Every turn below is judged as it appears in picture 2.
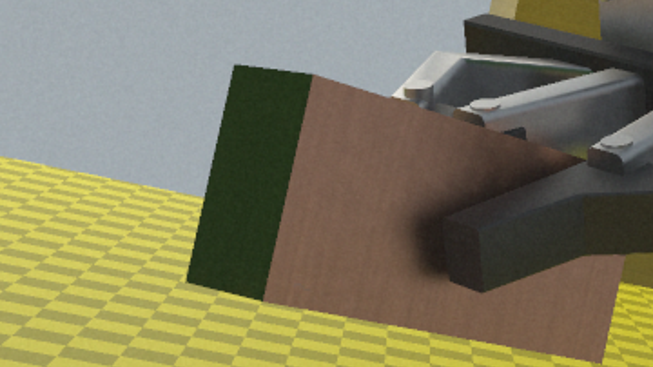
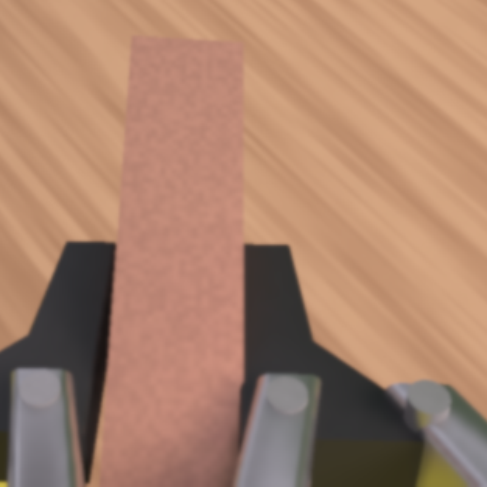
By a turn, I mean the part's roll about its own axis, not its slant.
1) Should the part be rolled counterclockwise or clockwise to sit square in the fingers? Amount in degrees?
counterclockwise, 6°
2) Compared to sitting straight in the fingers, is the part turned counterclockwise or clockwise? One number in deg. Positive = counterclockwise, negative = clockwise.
-6
